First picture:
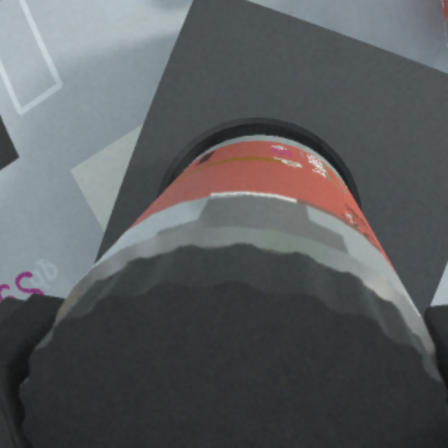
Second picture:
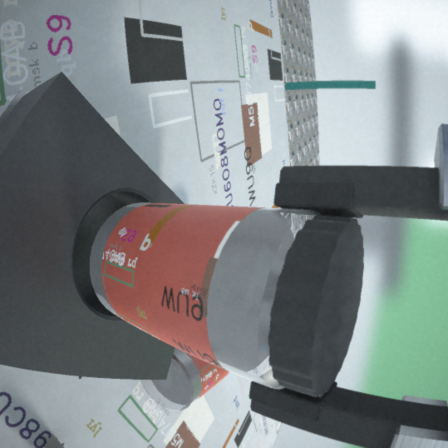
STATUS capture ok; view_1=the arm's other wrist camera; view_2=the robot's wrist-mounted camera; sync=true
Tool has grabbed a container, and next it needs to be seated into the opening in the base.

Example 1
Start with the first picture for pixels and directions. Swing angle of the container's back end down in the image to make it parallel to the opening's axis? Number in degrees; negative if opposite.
-10
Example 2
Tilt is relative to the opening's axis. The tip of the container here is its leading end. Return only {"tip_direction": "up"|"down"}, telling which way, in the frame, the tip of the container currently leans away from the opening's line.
{"tip_direction": "up"}
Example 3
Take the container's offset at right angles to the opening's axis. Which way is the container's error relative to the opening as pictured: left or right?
Right
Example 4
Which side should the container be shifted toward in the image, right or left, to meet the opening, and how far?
Left, 1.6 mm
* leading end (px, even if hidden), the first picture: (260, 226)
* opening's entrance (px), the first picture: (257, 221)
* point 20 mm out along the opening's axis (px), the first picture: (254, 231)
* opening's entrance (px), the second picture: (127, 255)
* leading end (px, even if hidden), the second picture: (139, 261)
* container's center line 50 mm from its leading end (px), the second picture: (208, 280)
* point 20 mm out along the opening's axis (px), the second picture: (152, 261)
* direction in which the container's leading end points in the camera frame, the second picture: [-0.85, -0.07, 0.52]
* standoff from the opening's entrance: 10.3 mm
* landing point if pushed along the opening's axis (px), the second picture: (127, 258)
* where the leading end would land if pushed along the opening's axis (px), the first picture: (262, 221)
